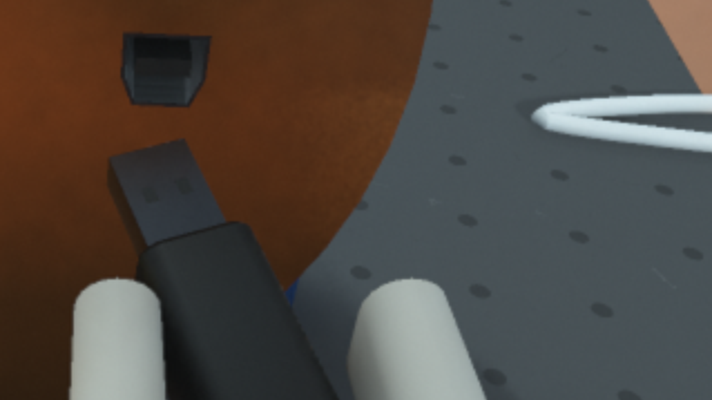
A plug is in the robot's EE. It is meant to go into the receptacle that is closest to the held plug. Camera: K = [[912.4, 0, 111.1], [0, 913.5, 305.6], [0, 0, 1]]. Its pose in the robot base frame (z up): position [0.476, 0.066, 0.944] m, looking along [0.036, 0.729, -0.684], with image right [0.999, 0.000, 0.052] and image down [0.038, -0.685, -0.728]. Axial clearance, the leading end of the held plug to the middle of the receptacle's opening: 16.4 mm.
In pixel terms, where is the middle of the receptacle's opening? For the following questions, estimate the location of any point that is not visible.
(163, 71)

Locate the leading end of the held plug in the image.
(143, 169)

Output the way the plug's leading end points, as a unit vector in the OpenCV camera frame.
[-0.34, -0.83, 0.45]

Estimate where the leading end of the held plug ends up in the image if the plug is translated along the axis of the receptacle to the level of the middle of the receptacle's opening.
(139, 86)

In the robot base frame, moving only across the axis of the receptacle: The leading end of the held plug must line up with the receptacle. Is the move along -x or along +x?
+x

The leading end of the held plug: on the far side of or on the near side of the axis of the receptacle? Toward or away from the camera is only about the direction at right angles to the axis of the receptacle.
far side

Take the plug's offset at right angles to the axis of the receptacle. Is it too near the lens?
No

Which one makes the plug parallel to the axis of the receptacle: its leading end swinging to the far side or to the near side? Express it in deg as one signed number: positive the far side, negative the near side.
+19.7

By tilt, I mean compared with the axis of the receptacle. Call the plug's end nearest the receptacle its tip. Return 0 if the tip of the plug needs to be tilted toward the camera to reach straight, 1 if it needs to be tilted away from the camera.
1

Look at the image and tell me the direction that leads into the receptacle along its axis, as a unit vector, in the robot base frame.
[0.00, 1.00, 0.00]

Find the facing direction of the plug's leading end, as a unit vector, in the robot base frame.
[-0.35, 0.89, 0.28]

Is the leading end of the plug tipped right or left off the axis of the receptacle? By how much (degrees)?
18.1° left

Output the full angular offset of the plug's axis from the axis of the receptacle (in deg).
26.5
